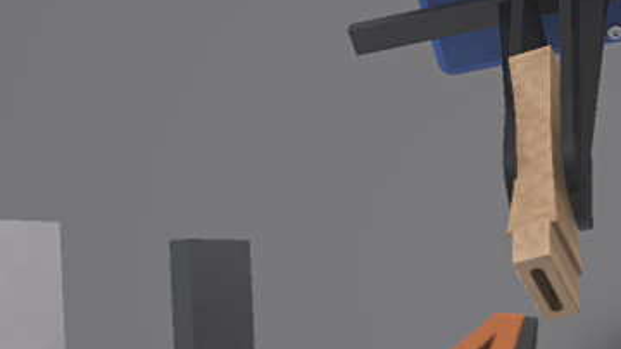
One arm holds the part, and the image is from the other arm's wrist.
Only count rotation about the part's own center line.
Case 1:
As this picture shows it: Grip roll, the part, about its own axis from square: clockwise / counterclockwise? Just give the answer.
Counterclockwise
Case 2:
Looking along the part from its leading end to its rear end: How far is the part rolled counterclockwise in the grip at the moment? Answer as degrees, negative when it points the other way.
+7
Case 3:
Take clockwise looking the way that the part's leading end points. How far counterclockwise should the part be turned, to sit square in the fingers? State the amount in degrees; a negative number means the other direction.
+7
